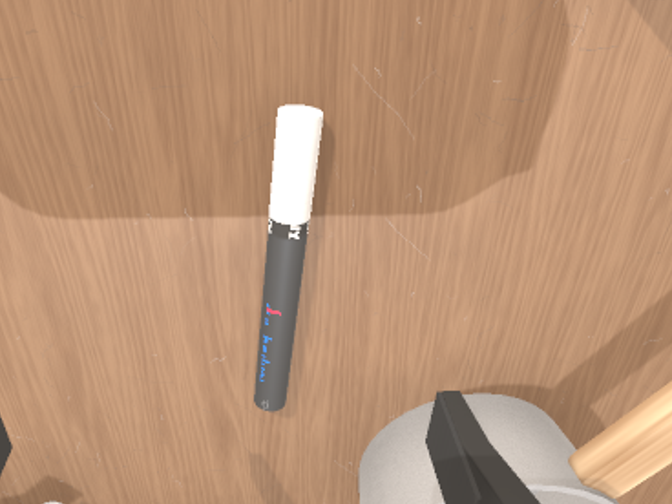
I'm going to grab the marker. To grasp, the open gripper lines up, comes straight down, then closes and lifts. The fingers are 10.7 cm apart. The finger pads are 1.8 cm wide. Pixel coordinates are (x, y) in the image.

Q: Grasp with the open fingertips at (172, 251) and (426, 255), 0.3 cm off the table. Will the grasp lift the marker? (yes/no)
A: yes
